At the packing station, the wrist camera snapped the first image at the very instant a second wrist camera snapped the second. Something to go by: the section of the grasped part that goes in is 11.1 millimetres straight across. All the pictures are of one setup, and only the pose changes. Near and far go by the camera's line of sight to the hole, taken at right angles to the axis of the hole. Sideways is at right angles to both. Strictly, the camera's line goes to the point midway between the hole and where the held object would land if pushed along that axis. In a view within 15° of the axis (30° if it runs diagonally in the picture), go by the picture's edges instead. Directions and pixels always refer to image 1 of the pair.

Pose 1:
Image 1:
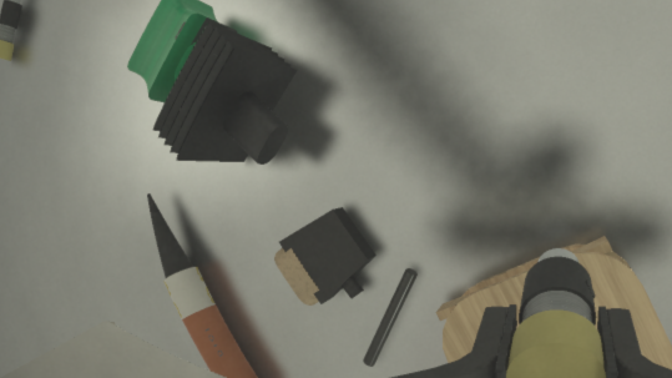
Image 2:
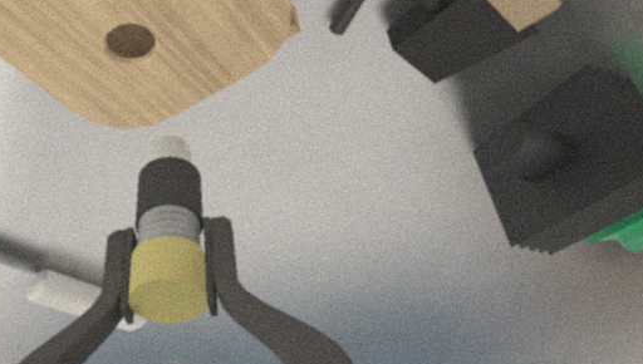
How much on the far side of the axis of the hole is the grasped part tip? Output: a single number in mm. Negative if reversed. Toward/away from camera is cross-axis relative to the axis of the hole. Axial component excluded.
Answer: -28
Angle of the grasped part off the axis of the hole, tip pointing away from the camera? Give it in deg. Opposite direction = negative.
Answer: -11
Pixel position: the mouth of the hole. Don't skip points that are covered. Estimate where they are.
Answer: (569, 345)
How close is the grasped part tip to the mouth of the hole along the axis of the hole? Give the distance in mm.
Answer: 11 mm

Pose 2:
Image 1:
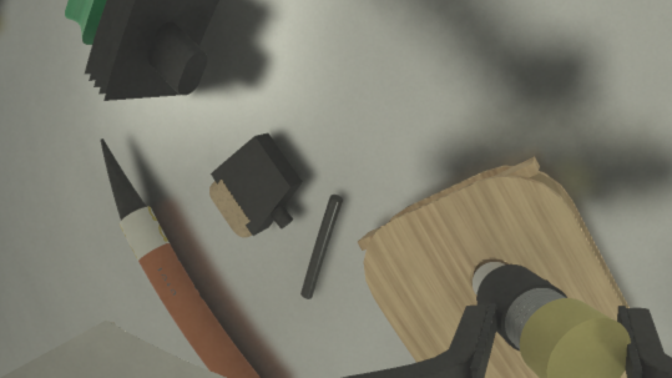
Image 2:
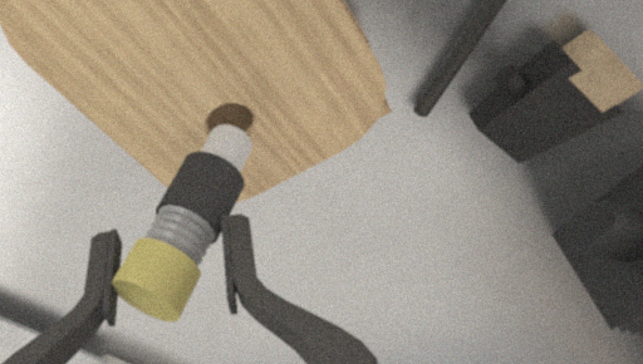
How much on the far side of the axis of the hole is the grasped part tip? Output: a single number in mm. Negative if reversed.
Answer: -2
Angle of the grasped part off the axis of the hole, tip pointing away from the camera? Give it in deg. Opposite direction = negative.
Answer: 16
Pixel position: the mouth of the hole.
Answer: (494, 279)
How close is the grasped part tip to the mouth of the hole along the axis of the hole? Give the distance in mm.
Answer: 4 mm

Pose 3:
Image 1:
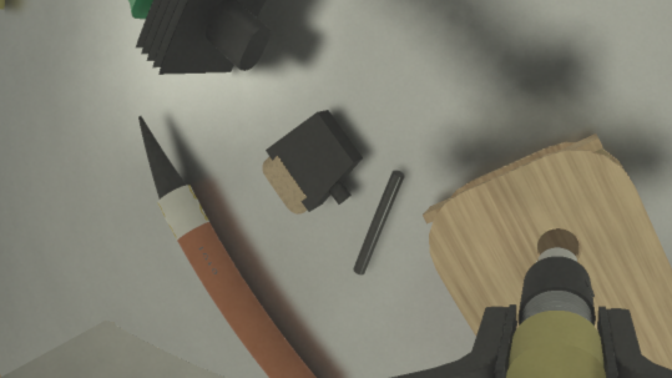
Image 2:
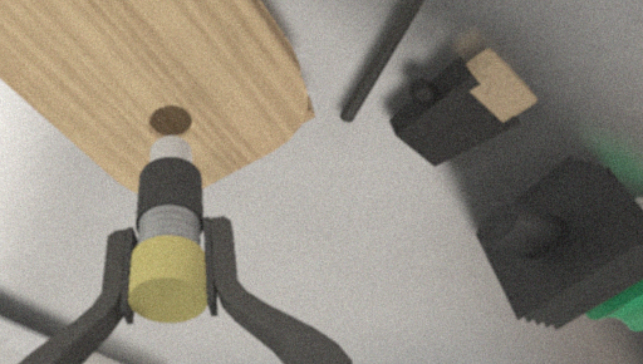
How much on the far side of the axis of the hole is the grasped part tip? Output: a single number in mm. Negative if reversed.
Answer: 0
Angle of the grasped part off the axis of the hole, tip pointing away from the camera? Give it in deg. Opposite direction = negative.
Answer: 0
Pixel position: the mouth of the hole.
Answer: (558, 248)
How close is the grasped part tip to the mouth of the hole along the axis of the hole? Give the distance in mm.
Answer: 12 mm

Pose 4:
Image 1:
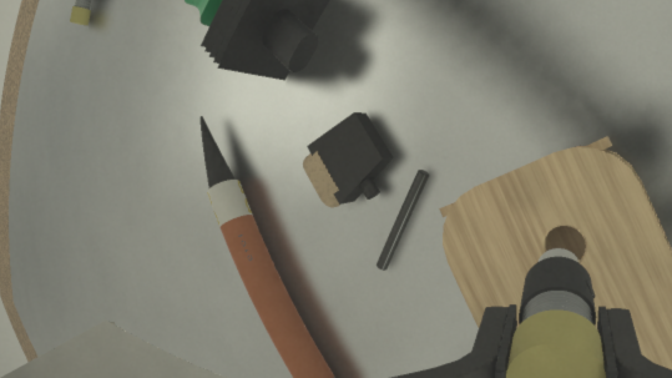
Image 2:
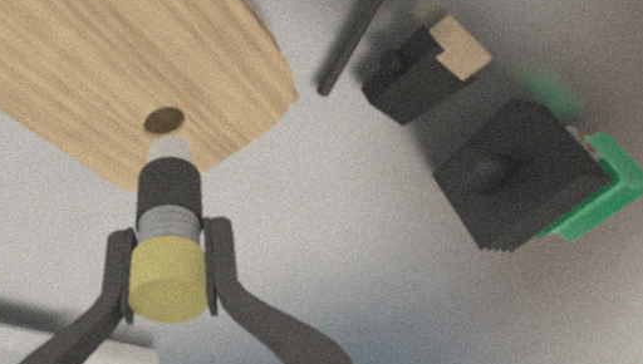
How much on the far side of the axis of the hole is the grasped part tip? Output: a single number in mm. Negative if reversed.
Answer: 2
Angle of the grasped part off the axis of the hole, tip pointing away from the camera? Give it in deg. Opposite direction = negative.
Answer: -2
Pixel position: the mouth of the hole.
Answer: (564, 246)
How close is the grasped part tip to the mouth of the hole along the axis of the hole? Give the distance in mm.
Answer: 13 mm
